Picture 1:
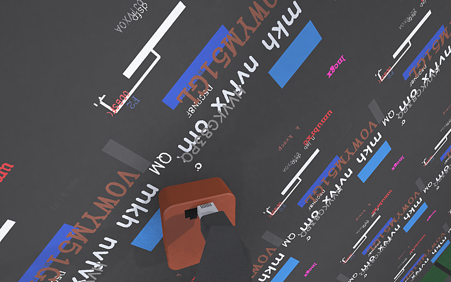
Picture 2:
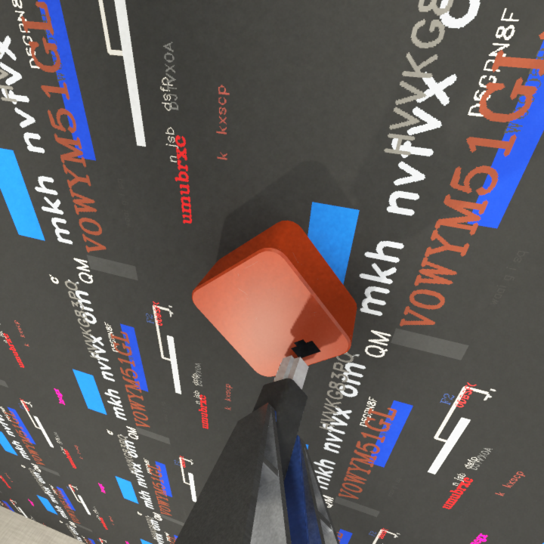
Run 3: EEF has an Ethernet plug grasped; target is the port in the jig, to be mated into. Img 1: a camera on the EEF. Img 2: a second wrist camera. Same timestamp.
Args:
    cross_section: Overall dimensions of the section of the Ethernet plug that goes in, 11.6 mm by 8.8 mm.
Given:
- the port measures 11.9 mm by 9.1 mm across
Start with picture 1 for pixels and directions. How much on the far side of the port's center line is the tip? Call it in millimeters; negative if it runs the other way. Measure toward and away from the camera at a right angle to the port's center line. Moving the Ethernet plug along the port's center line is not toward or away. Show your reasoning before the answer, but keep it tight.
Picture 1: tip at (205,207), port at (193,212)
Picture 2: tip at (294,364), port at (305,349)
Let g be the gap along the axis, d the offset away from picture 1's camera, and s the offset to the right in picture 1
s ≈ 8.9 mm
In picture 1 it looks 0.8 mm out along the axis: 0.63 g + 0.78 d - 0.03 s = 0.8
In picture 2 it looks 7.8 mm out along the axis: 0.73 g - 0.28 d + 0.63 s = 7.8
Solving: g = 2.7 mm, d = -0.8 mm
Answer: -0.8
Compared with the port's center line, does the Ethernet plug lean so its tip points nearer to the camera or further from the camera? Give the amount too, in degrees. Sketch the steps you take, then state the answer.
If it were straight, the Ethernet plug would be seen about 39° from end-on
It's seen about 40° from end-on
Its rear end leans 40 - 39 = 1° further from the camera, so its tip points nearer to the camera
Answer: nearer, 1°
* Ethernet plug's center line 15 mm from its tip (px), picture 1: (212,221)
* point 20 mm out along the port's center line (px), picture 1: (200,231)
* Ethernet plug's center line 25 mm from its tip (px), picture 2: (278,411)
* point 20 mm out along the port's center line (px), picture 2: (295,385)
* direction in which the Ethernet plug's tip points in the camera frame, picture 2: [0.31, -0.53, 0.79]
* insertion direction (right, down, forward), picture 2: [0.29, -0.53, 0.80]
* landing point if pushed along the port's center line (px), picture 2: (295,360)
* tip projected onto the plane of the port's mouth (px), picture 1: (203,205)
